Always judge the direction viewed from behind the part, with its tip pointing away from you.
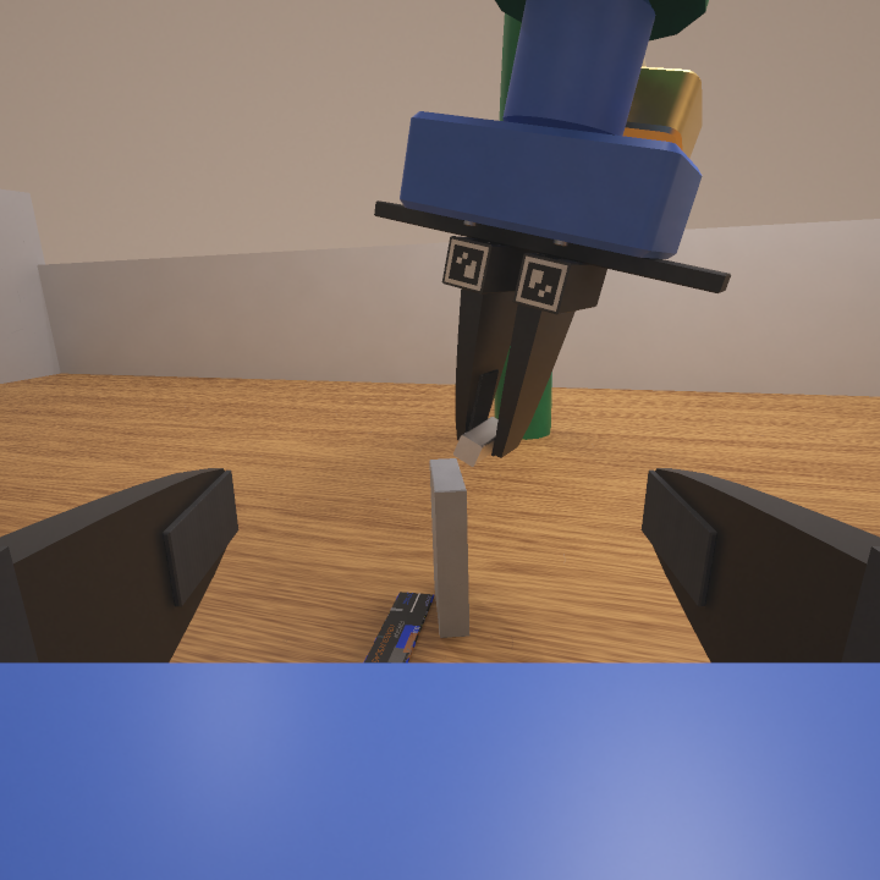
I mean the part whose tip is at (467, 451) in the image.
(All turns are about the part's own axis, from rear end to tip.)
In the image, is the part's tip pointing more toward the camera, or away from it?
toward
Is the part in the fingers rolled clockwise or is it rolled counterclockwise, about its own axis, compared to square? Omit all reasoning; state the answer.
counterclockwise
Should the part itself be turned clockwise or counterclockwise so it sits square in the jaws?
clockwise
